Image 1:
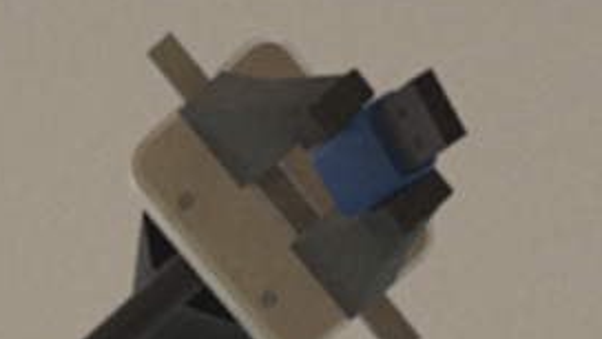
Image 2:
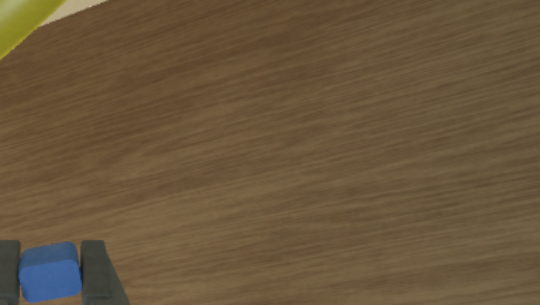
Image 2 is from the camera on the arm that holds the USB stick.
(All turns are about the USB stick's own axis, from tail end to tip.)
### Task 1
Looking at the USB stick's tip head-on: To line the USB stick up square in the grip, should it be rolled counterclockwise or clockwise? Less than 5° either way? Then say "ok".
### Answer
counterclockwise

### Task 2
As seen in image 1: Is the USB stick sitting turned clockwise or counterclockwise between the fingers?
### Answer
clockwise

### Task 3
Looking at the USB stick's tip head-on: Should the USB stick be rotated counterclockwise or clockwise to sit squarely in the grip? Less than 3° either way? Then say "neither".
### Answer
counterclockwise
